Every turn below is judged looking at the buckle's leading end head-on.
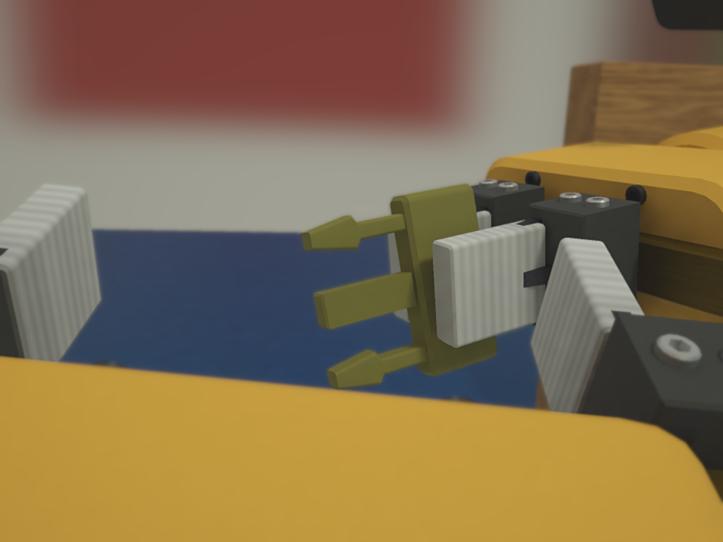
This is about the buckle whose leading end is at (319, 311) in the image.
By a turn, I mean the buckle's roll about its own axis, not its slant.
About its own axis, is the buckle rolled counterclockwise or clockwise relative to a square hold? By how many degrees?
Counterclockwise, 11.0°
